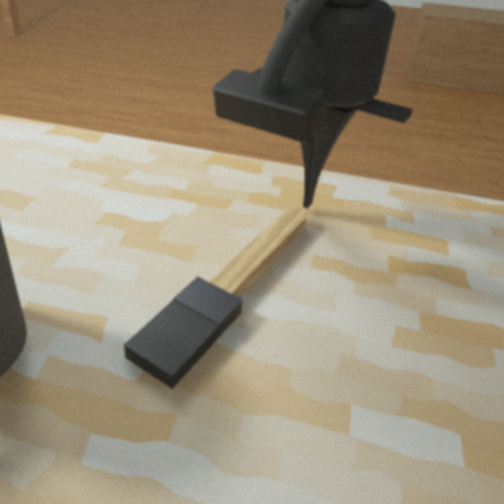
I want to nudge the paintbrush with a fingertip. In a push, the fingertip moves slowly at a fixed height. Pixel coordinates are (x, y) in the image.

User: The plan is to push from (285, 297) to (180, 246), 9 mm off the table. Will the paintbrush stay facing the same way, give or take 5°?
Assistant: No
